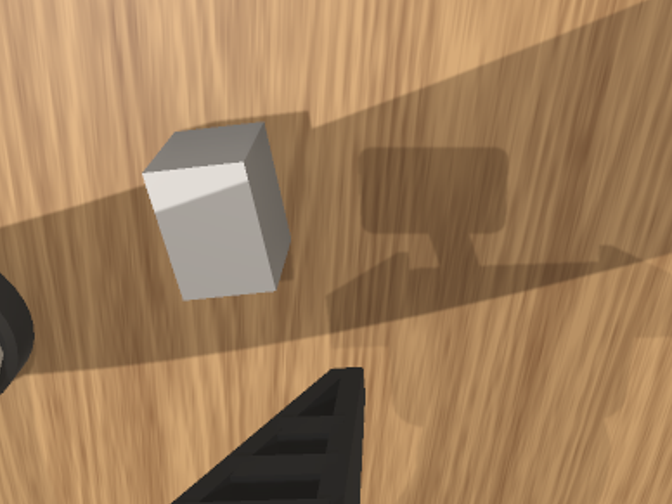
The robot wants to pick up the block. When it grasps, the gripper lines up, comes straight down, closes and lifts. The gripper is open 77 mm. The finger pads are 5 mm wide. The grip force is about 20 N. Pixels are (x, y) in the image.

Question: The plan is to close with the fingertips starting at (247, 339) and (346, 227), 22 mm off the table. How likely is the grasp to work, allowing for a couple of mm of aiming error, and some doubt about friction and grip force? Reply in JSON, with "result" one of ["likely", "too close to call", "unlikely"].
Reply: {"result": "unlikely"}
